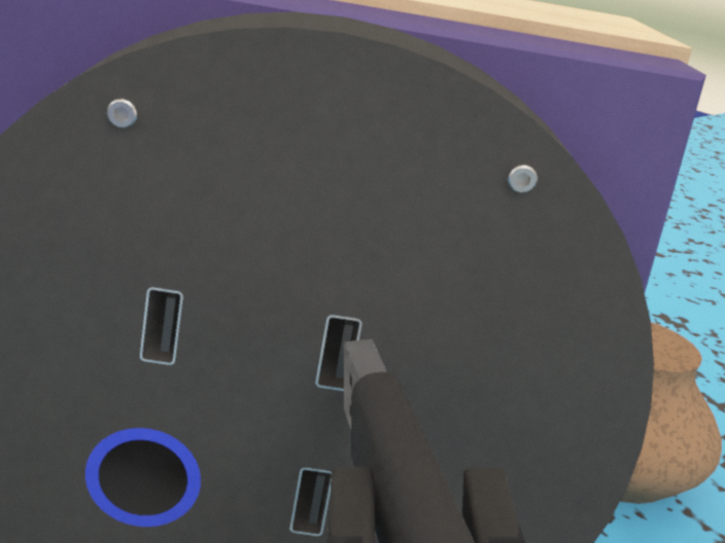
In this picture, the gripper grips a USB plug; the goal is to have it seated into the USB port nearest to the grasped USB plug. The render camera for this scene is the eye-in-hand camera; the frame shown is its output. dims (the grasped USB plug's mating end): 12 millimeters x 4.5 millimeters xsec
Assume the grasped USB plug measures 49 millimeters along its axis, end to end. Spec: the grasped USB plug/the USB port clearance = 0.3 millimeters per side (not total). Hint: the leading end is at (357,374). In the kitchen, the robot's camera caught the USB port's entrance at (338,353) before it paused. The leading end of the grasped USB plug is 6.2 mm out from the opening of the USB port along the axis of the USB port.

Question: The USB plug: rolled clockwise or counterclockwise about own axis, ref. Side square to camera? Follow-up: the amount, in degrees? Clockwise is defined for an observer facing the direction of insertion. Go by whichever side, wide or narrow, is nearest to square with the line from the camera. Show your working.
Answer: Across its leading end, its midline runs from (343,375) to (372,372)
Square to the camera, that would run from (344,379) to (371,368)
So it's rolled about 19° clockwise
So: 19° clockwise
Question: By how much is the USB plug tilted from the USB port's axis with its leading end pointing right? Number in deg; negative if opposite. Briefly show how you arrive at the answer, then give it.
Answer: Leading end at (357,374)
30 mm back along its center line: (408,503)
If it were straight, that would be at (356,501)
The difference has a component of 52.0 px right
At about 8.1 px/mm, that's 52.0 / 8.1 = 6.4 mm
Its tail end leans asin(6.4 / 30) = 12° that way, so its leading end points left
So: -12
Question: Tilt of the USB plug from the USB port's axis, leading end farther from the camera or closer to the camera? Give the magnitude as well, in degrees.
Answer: 1° closer
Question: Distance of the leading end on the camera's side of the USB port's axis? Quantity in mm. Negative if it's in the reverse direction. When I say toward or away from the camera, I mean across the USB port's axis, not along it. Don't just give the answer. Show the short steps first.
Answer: Leading end at (357,374), USB port at (338,353)
Gap along the axis ≈ 6.2 mm
Pushed straight in, it lands at (358,354)
Its miss has a component of 0.1 px farther from the camera
Scale that way ≈ 5.55 px/mm
Offset = 0.1 / 5.55 = 0.0 mm
So: 0.0
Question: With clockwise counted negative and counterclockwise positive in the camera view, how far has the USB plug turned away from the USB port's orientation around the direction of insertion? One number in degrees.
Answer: +9°
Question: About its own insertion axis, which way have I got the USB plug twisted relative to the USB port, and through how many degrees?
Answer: Counterclockwise, through 9 degrees.
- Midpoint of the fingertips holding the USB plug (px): (418,490)
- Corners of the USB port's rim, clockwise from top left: (329,316), (360,321), (347,389), (317,384)
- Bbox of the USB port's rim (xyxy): [317, 316, 360, 389]
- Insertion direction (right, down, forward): [-0.01, -0.28, 0.96]
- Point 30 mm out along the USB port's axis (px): (332,469)
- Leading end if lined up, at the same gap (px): (337,373)
